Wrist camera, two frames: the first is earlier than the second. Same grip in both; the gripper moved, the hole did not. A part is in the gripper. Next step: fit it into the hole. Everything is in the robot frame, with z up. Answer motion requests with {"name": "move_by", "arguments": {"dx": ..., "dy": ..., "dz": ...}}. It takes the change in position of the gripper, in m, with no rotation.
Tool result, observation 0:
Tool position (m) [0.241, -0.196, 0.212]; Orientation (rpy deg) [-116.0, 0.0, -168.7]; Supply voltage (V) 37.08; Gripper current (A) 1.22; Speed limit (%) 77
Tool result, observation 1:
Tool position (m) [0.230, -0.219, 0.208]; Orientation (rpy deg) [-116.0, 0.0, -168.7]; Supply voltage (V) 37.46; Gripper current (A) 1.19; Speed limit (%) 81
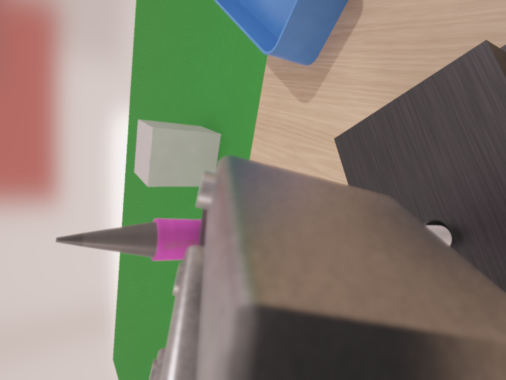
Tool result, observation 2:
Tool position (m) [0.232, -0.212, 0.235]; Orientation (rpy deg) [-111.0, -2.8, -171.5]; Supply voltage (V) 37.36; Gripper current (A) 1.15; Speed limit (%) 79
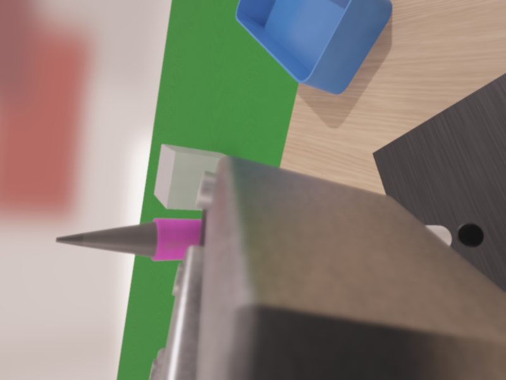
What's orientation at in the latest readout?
[-111.0, -2.8, -171.5]

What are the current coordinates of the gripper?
[0.232, -0.212, 0.235]
